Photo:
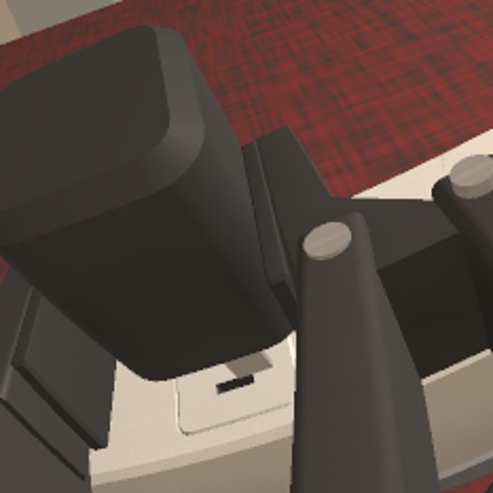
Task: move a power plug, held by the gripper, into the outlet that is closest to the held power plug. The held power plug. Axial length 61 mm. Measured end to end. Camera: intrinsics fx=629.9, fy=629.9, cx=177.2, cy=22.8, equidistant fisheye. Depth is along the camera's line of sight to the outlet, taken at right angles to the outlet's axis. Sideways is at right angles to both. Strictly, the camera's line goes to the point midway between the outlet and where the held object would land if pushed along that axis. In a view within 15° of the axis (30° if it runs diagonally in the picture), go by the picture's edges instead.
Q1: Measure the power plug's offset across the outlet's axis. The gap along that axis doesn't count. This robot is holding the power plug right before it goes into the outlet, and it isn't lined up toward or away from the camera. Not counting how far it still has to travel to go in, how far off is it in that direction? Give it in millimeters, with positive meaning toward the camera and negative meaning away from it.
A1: +3.3 mm
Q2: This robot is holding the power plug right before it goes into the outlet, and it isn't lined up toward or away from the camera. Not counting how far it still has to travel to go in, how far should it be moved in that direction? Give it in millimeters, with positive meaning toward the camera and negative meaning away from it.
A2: -3.3 mm
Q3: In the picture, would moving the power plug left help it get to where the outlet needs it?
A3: Yes
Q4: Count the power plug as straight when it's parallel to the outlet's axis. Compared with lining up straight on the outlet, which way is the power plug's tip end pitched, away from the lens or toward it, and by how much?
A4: Away from the lens, 11°
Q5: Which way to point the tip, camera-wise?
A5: Toward the camera.
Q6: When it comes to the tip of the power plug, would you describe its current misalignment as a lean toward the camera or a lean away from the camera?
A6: Away
